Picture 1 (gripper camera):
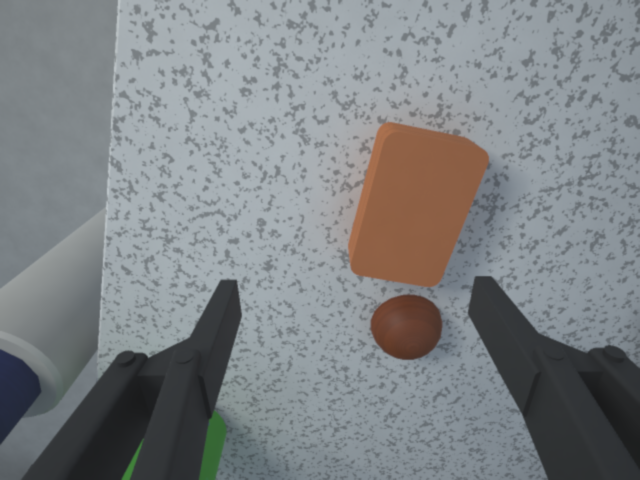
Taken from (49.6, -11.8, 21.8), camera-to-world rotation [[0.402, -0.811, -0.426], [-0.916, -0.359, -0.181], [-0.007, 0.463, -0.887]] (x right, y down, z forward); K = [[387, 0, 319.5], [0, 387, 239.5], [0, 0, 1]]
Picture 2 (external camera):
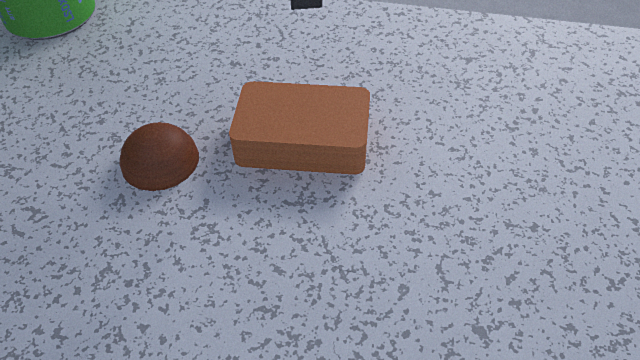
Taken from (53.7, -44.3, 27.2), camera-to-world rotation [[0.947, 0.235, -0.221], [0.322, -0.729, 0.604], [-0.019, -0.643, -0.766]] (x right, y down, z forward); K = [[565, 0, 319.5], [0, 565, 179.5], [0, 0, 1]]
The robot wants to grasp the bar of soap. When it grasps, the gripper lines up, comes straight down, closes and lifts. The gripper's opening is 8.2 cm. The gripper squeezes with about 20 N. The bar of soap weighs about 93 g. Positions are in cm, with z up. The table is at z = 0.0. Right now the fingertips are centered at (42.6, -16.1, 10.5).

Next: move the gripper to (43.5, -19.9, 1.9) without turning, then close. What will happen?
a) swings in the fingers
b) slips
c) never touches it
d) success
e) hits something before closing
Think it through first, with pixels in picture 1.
Open fingertips: (337, 218) and (484, 215)
Their height above the table: 1.9 cm
Way in: clear.
The fingers overlap it by 0.6 cm from their tips.
Width at the pads: 5.9 cm
Once gripped, the pads press on it about 10° from head-on.
Weight: about 93 g
Center of mass: (410, 208), 0.2 cm horizontally from the middle of where it's gripped
The pads can hold that.
Answer: d

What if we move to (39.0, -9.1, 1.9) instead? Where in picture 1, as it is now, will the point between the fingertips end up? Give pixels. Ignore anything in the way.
(201, 213)

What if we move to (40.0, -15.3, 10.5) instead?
(303, 340)
